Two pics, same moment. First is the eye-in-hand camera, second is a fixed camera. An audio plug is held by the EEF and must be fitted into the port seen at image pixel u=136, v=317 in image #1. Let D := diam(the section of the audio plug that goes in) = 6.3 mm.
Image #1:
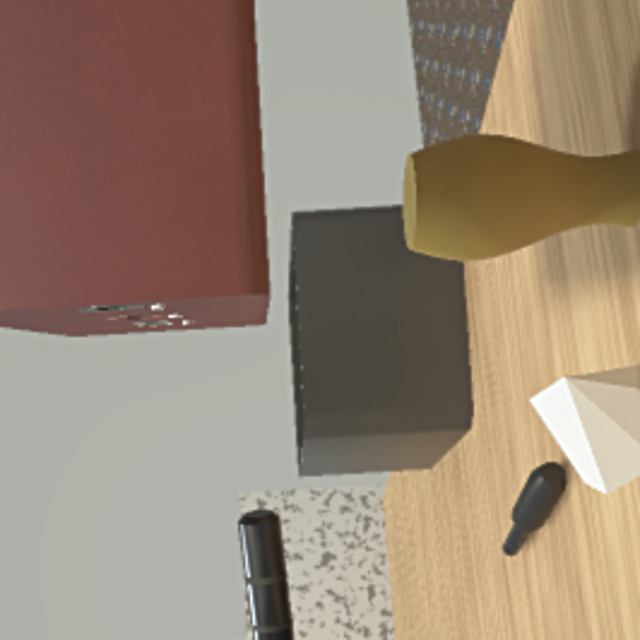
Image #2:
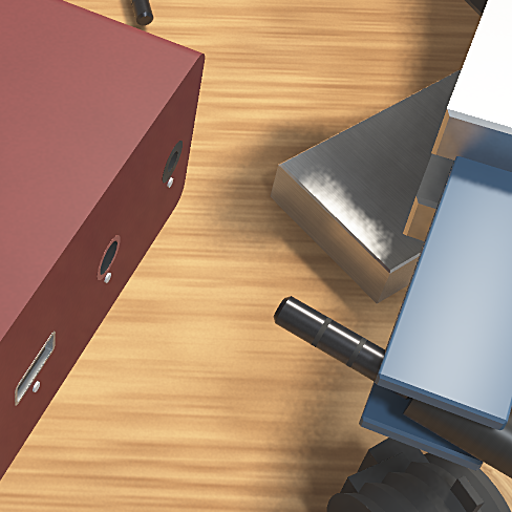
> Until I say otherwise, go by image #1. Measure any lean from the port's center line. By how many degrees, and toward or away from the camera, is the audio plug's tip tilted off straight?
5.0 degrees, toward the camera.

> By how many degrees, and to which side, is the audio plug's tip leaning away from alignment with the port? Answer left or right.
3.9 degrees, left

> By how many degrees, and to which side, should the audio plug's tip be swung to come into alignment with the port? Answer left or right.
3.9 degrees, right

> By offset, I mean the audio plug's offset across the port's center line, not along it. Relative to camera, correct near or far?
Far

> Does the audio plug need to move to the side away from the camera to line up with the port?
Yes
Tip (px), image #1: [258, 513]
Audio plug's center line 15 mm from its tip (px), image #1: [270, 609]
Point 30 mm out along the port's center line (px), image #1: [151, 505]
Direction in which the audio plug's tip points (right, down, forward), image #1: [-0.12, -0.95, -0.29]
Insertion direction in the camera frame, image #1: [-0.06, -0.98, -0.20]
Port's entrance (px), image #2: [108, 257]
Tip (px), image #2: [279, 307]
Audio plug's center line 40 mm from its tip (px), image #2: [467, 416]
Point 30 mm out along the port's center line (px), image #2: [259, 325]
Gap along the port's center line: 2.97 cm
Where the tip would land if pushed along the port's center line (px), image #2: [144, 247]
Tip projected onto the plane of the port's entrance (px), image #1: [245, 304]
